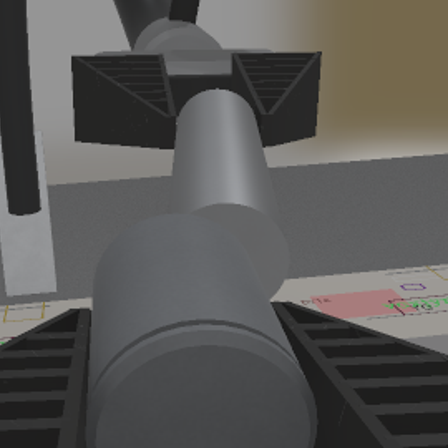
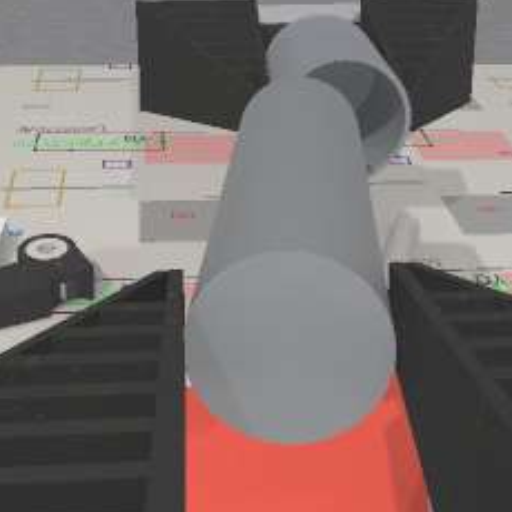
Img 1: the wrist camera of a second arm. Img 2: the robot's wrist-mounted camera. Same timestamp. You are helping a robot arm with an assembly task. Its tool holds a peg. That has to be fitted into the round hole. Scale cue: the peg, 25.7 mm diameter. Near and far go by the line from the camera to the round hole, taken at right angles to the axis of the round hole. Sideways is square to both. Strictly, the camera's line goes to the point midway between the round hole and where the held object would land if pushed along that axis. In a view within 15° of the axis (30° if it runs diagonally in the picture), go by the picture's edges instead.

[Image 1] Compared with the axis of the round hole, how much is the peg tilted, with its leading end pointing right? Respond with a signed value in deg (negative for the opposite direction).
-8
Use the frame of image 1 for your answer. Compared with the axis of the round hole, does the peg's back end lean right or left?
Right
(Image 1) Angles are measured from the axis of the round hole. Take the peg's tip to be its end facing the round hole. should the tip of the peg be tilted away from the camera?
no
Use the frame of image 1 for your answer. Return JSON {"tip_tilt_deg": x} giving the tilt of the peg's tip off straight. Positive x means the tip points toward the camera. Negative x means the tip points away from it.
{"tip_tilt_deg": -2}
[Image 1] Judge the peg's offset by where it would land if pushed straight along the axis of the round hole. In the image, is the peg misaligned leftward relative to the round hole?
No
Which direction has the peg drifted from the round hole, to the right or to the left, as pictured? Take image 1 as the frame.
It has drifted to the right.
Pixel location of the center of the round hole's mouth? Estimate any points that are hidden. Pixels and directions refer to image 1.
(174, 290)
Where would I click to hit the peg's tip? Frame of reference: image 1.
(225, 261)
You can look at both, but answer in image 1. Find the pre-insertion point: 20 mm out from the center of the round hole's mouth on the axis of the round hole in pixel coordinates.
(166, 248)
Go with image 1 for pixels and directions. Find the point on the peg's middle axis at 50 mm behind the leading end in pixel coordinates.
(219, 174)
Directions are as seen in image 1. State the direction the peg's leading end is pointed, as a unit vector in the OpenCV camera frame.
[-0.07, 0.39, -0.92]
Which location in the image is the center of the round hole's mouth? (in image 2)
(343, 120)
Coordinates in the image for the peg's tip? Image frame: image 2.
(298, 134)
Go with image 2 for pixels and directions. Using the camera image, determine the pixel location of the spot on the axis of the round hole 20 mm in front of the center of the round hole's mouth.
(358, 152)
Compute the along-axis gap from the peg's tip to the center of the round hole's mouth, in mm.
10.8 mm
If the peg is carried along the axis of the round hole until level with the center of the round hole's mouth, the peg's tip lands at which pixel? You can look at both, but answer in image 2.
(293, 118)
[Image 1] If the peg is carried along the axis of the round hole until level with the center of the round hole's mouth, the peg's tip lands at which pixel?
(234, 284)
